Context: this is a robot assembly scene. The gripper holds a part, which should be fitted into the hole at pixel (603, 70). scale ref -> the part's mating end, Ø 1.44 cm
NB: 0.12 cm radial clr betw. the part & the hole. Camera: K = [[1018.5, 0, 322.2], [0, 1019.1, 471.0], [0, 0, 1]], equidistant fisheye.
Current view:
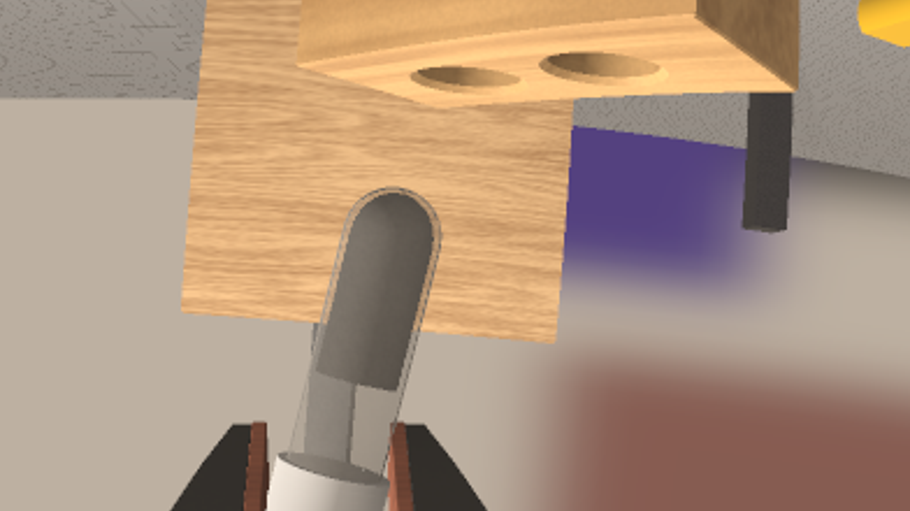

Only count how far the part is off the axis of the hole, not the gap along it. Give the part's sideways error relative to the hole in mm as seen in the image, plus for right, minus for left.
-28 mm
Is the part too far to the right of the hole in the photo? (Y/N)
N
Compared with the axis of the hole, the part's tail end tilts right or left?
left
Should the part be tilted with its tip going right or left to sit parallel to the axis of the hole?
left
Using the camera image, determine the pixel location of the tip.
(404, 189)
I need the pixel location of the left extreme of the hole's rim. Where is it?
(546, 64)
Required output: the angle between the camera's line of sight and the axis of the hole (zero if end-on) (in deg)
75°
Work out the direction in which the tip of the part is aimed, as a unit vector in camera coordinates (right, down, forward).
[0.24, -0.96, -0.17]
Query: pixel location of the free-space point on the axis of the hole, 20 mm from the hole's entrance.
(595, 203)
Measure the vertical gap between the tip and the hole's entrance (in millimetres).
21 mm
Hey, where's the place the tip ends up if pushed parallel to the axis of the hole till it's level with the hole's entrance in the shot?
(413, 54)
